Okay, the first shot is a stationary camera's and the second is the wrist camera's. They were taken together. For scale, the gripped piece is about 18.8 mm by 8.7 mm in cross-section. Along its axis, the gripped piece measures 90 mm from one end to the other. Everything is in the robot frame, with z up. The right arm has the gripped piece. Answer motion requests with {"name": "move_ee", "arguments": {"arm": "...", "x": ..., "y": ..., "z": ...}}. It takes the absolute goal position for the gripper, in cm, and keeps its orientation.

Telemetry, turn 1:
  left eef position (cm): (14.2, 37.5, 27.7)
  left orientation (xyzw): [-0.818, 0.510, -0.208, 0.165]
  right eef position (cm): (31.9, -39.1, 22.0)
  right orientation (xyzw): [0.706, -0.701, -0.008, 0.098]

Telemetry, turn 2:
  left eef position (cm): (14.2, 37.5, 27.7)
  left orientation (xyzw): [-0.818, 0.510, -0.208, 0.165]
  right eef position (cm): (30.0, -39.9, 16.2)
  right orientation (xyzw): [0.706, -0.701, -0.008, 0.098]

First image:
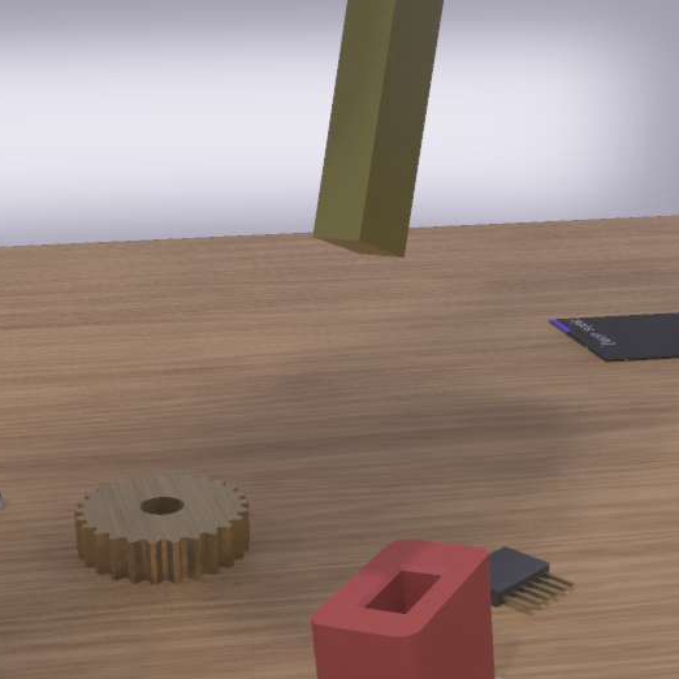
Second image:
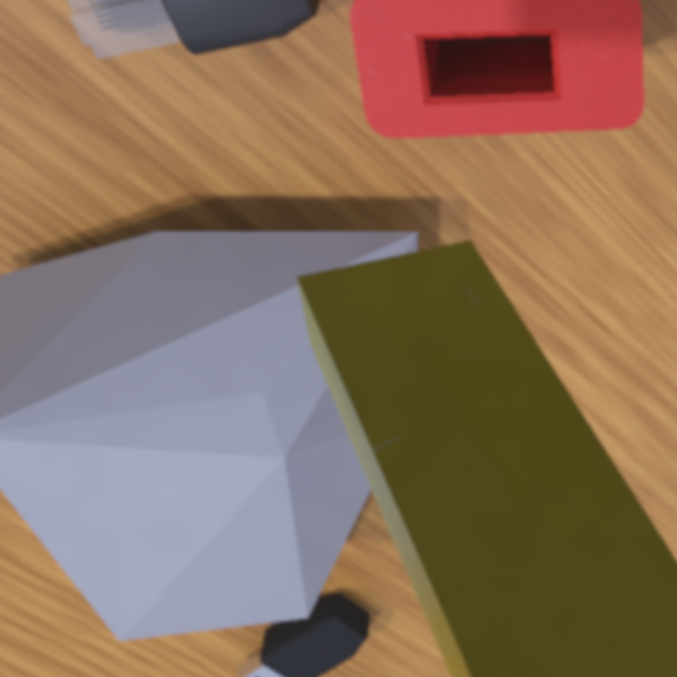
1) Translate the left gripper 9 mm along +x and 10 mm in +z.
{"name": "move_ee", "arguments": {"arm": "left", "x": 15.1, "y": 37.5, "z": 28.7}}

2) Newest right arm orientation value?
[0.706, -0.701, -0.008, 0.098]
